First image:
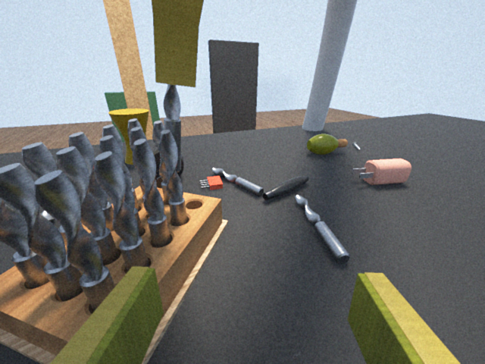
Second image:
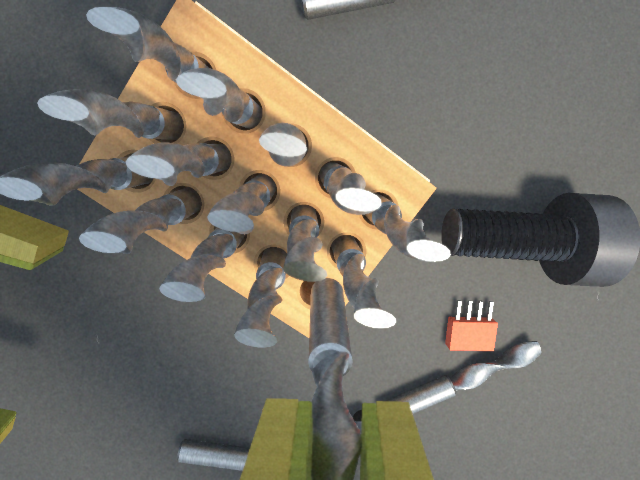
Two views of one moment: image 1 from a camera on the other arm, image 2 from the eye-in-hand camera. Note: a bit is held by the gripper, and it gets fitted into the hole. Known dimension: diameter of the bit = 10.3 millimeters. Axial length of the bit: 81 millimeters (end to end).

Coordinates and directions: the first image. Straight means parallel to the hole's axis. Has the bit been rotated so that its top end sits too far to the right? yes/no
yes
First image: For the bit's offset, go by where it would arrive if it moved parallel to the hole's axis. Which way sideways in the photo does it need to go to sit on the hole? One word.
right
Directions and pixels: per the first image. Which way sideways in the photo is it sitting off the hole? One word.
left
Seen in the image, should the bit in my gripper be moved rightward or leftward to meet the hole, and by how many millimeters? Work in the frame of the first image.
Rightward, 11 mm
